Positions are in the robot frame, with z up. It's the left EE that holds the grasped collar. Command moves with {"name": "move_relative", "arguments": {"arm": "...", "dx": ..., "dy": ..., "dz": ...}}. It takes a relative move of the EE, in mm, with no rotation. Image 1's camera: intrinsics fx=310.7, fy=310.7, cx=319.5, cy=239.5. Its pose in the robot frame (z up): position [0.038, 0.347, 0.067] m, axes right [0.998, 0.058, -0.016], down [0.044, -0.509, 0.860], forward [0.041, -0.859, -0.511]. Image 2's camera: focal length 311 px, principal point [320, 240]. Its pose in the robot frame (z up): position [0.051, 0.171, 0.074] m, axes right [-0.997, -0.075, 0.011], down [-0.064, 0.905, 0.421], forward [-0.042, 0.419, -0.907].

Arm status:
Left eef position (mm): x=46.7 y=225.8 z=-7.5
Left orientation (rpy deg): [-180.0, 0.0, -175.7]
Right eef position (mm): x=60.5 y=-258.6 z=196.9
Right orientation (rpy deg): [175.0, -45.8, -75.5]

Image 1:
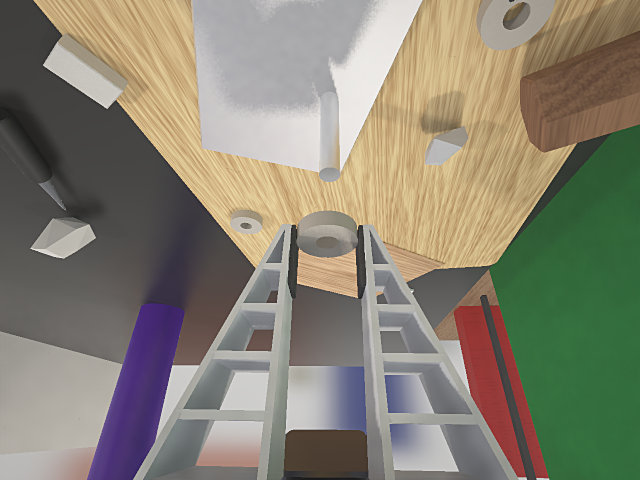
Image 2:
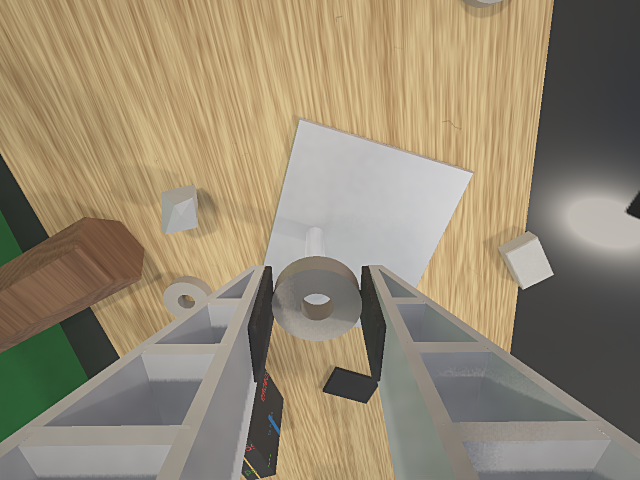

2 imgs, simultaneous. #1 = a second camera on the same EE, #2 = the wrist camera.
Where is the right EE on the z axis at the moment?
196.9 mm
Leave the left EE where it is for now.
{"name": "move_relative", "arguments": {"arm": "left", "dx": 0.0, "dy": 0.0, "dz": 0.0}}
